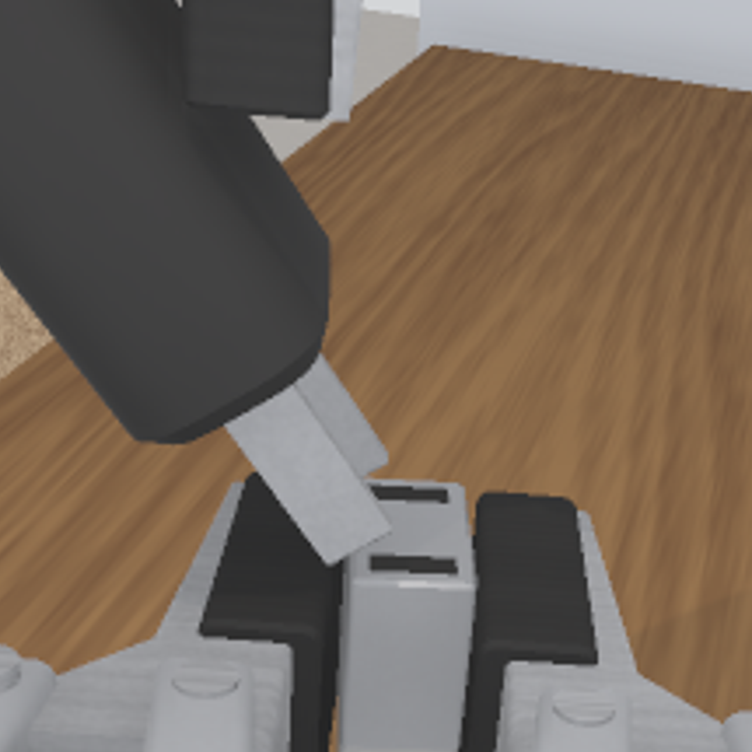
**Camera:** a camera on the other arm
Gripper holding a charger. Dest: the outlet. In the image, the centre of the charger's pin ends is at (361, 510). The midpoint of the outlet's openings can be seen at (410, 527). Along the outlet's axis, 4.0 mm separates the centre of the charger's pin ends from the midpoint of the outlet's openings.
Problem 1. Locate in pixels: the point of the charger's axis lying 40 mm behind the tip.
(65, 90)
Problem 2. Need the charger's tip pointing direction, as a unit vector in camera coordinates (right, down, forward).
[0.47, 0.71, 0.52]
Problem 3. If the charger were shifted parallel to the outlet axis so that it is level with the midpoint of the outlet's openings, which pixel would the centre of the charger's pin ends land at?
(358, 549)
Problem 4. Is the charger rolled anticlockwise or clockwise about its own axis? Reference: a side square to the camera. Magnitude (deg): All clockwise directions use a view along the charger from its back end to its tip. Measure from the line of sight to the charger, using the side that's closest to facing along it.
Clockwise, 15 degrees
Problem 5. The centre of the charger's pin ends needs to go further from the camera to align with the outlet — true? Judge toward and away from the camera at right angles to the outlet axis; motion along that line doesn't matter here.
Yes
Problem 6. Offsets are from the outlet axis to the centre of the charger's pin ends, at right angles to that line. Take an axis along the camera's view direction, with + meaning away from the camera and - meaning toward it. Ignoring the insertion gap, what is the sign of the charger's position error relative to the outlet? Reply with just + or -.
-
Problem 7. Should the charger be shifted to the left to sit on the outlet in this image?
No
